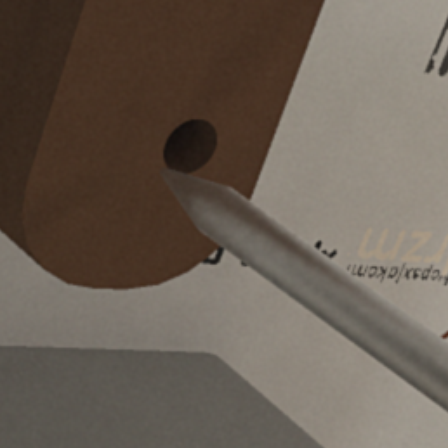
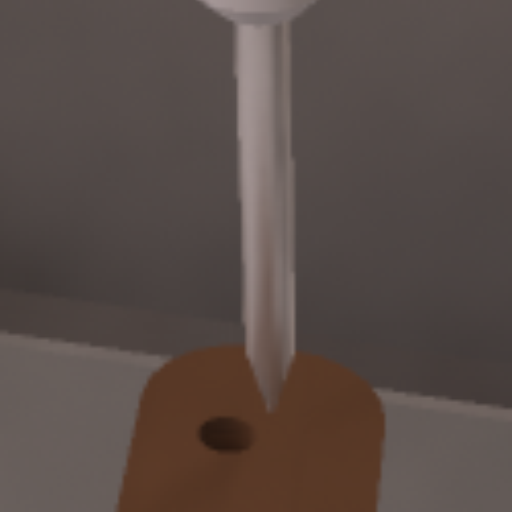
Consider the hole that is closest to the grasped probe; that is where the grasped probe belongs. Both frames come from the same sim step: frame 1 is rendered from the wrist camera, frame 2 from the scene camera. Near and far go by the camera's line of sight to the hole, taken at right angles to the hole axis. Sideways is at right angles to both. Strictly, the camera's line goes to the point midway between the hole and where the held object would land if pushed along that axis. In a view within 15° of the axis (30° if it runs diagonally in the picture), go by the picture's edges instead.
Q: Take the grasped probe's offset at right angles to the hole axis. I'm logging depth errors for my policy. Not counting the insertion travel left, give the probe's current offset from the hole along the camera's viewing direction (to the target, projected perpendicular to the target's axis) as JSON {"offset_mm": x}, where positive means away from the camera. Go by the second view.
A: {"offset_mm": 1.2}
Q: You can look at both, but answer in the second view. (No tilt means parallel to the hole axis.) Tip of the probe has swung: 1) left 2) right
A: 2
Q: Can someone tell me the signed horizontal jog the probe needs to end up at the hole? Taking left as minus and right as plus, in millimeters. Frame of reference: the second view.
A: -3.3 mm
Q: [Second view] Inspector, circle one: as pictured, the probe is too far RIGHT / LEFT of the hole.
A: Right
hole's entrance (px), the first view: (190, 146)
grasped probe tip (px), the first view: (162, 171)
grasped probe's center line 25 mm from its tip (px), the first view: (405, 346)
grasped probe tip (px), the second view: (271, 410)
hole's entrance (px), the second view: (227, 434)
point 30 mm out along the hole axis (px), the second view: (256, 96)
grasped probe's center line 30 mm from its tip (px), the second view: (263, 64)
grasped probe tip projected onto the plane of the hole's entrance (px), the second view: (270, 429)
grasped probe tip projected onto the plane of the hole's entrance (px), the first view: (148, 159)
